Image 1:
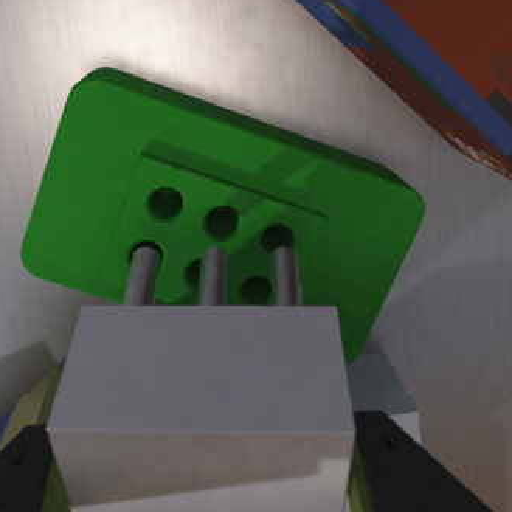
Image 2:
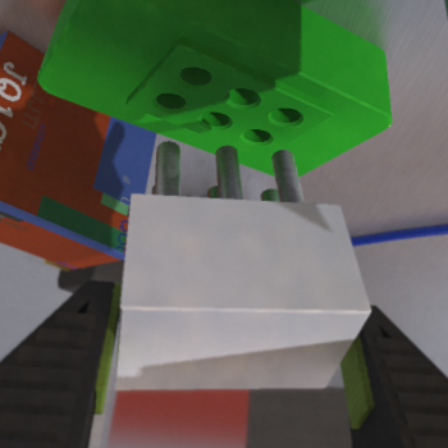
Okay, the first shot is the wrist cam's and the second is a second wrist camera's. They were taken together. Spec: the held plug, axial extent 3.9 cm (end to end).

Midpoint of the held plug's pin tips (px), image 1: [216, 282]
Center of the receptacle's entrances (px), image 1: [212, 249]
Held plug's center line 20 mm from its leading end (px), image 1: [210, 372]
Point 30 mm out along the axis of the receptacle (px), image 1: [220, 318]
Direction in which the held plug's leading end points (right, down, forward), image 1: [0.04, -0.57, 0.82]
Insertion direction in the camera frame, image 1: [-0.05, -0.28, 0.96]
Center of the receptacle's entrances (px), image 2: [228, 110]
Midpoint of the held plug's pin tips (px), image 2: [222, 173]
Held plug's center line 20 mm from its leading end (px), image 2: [228, 252]
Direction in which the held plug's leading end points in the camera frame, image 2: [-0.09, -0.62, 0.78]
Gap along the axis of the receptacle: 16 mm
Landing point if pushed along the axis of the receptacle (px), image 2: [228, 110]
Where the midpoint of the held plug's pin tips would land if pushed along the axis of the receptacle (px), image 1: [212, 249]
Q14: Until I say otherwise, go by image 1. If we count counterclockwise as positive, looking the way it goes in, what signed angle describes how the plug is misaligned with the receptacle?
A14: 22°
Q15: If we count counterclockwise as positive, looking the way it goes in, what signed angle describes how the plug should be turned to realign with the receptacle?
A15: -22°
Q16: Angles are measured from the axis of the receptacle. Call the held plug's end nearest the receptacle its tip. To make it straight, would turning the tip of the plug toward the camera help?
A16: No
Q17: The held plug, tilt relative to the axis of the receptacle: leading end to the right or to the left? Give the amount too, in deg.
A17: 7° right
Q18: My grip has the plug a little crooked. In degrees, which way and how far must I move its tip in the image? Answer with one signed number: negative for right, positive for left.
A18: 7°
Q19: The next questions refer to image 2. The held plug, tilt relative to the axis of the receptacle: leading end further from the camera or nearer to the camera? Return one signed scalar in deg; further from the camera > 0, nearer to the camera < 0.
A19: 18
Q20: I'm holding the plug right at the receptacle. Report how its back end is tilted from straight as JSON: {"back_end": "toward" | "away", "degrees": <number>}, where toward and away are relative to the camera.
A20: {"back_end": "toward", "degrees": 18}
